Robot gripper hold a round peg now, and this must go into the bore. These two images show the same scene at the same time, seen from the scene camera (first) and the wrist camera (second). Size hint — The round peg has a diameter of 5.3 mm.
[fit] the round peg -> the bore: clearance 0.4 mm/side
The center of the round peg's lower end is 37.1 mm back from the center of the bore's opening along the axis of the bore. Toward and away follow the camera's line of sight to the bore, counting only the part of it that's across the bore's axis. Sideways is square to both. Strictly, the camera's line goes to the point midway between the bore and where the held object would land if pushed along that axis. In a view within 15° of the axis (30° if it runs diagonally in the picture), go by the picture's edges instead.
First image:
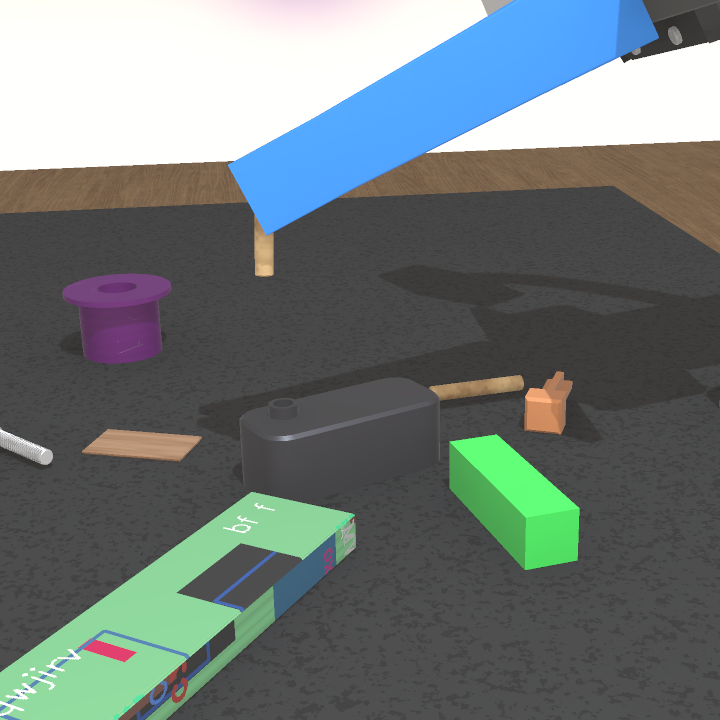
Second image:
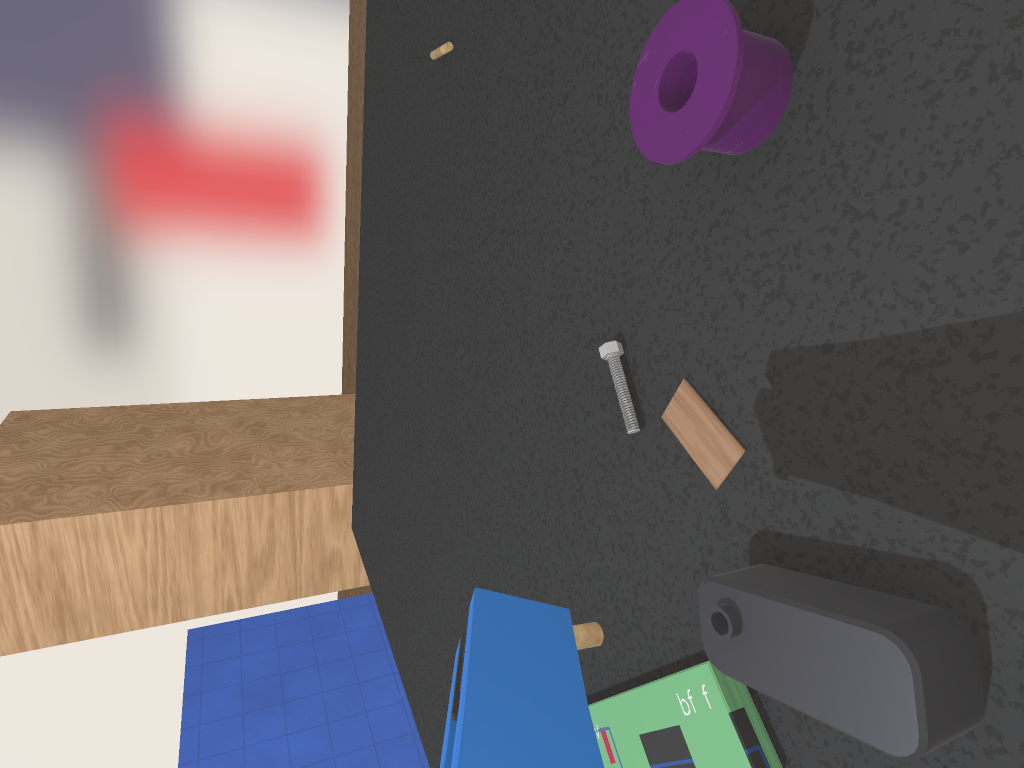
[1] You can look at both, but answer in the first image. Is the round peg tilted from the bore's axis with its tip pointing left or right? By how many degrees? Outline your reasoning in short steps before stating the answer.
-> Tip at (264, 275)
10 mm back along its center line: (264, 239)
If it were straight, that would be at (262, 240)
The difference has a component of 1.6 px right
At about 3.59 px/mm, that's 1.6 / 3.59 = 0.4 mm
Its back end leans asin(0.4 / 10) = 2° that way, so its tip points left
Final answer: Left, 2°
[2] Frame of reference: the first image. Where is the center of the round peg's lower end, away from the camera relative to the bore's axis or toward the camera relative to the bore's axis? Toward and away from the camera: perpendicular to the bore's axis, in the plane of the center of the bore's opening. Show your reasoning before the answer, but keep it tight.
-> The first image: tip at (264, 275), bore at (283, 403)
The second image: tip at (597, 633), bore at (719, 623)
Let g be the gap along the axis, d the offset away from the first image's camera, and s the offset to the right in the first image
s ≈ -3.5 mm
In the first image it looks 36.1 mm out along the axis: 0.93 g + 0.36 d = 36.1
In the second image it looks 27.4 mm out along the axis: 0.76 g - 0.52 d - 0.39 s = 27.4
Solving: g = 37.2 mm, d = 4.3 mm
Final answer: Away
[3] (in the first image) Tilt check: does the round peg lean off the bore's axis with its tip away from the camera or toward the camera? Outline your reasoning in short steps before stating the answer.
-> If it were straight, the round peg would be seen about 75° from end-on
It's seen about 84° from end-on
Its back end leans 84 - 75 = 9° away from the camera, so its tip points toward the camera
Final answer: Toward
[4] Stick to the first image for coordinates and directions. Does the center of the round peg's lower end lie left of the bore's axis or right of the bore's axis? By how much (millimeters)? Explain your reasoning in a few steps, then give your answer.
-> Tip at (264, 275), bore at (283, 403)
Gap along the axis ≈ 37.1 mm
Pushed straight in, it lands at (270, 398)
Its miss has a component of 12.0 px left
Scale that way ≈ 3.46 px/mm
Offset = 12.0 / 3.46 = 3.5 mm
Final answer: Left, 3.5 mm
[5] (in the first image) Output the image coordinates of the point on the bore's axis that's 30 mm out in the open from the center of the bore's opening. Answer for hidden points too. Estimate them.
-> (278, 303)
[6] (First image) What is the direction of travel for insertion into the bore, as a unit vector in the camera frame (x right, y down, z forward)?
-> [0.03, 0.94, 0.33]
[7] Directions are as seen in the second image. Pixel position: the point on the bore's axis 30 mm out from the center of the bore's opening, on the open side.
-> (626, 651)
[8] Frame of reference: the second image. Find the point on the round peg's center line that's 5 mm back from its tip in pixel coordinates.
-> (580, 636)
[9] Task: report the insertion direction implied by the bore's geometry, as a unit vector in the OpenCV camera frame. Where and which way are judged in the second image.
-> [0.90, -0.04, 0.43]
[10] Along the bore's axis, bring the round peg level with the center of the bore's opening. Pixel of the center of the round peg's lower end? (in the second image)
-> (714, 601)
